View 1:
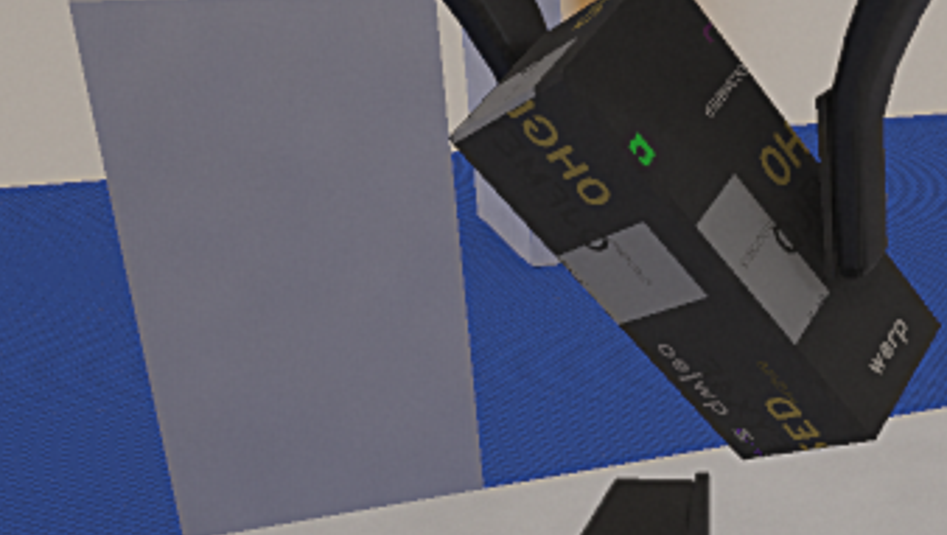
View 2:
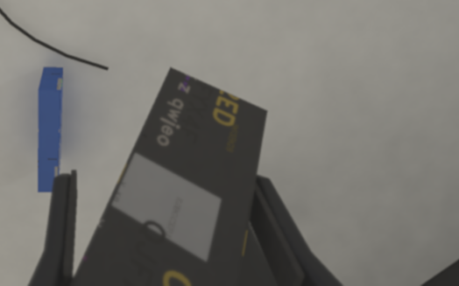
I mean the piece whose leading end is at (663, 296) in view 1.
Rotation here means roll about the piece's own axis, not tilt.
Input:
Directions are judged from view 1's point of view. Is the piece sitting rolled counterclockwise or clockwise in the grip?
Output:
counterclockwise
